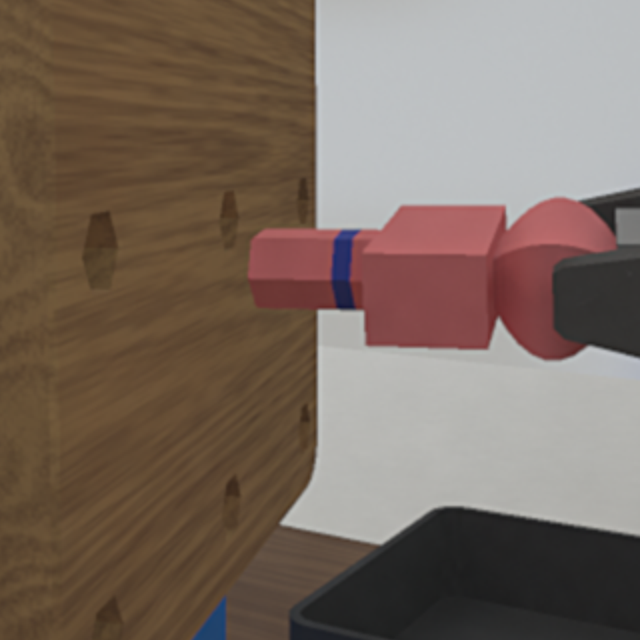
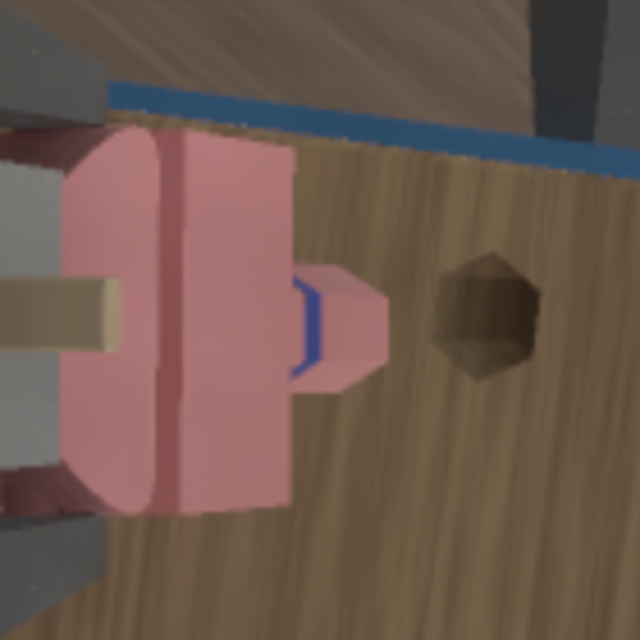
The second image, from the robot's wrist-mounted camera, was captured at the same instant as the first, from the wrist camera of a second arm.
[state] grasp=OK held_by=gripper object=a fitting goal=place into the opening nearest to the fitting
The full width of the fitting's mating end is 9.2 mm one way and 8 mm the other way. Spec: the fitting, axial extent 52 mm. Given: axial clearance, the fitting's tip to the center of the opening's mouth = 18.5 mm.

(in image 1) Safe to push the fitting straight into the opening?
Not yet. Twist the fitting 8° clockwise, as seen from its tail end. Move the fitting 1.4 mm toward the top of the picture and 1.4 mm to the near side. Then slide it straight in.
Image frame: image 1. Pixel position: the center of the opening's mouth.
x=101, y=252
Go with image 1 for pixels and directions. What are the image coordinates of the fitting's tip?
x=259, y=267
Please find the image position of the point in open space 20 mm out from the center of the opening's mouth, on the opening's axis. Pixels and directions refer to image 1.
x=269, y=255
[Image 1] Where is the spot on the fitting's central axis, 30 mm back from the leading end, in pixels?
x=530, y=272
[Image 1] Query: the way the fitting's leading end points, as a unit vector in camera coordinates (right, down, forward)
[-0.97, 0.00, 0.26]
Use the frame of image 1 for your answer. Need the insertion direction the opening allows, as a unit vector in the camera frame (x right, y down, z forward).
[-0.97, 0.00, 0.24]
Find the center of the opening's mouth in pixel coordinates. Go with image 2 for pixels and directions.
x=485, y=316
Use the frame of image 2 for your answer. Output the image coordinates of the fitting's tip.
x=341, y=330
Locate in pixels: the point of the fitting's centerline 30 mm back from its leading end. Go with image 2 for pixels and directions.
x=81, y=320
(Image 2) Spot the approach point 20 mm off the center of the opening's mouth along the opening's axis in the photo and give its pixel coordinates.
x=351, y=316
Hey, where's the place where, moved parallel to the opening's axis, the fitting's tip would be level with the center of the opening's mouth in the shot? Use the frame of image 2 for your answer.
x=466, y=329
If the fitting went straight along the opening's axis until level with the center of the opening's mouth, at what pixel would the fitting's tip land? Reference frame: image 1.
x=105, y=264
